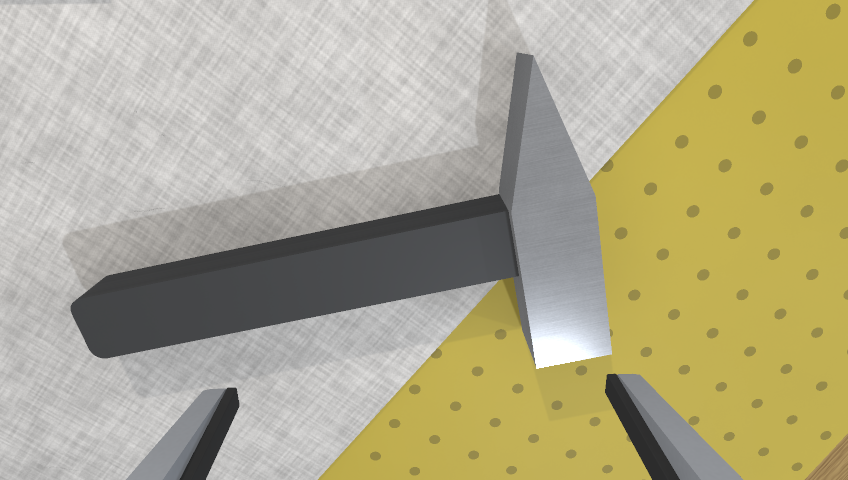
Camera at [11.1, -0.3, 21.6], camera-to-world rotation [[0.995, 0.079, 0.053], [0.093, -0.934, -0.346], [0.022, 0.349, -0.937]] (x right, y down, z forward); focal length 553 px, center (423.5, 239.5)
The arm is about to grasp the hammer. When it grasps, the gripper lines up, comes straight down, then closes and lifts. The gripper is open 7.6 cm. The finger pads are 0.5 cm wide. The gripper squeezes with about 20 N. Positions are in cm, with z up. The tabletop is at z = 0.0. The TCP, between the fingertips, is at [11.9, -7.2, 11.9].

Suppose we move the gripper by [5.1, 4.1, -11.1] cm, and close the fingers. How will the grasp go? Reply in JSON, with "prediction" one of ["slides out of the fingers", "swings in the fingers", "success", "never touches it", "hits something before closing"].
{"prediction": "swings in the fingers"}
